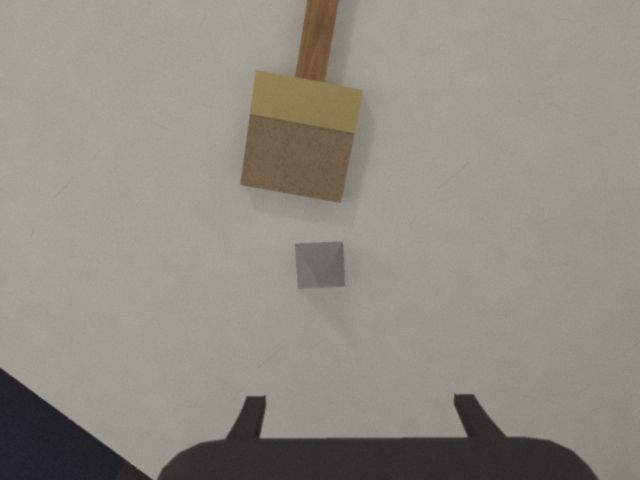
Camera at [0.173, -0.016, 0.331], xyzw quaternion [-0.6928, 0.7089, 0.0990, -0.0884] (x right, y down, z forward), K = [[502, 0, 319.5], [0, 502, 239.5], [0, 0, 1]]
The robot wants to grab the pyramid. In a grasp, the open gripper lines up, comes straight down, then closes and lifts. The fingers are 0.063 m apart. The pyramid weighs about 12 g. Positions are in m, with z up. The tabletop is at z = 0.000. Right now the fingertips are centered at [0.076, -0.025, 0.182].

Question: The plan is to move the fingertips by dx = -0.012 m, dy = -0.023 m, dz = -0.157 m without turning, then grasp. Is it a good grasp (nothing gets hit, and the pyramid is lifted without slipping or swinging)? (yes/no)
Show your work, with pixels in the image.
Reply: Open fingertips: [330, 276] and [428, 275]
Their height above the table: 0.024 m
Way in: a finger hits the pyramid at [321, 284].
Answer: no
